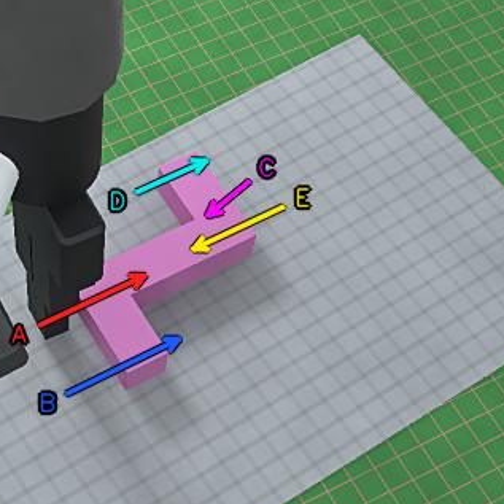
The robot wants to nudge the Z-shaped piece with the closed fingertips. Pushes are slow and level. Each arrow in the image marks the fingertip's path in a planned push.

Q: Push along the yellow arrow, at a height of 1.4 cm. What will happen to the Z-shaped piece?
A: It slides along with almost no turn.
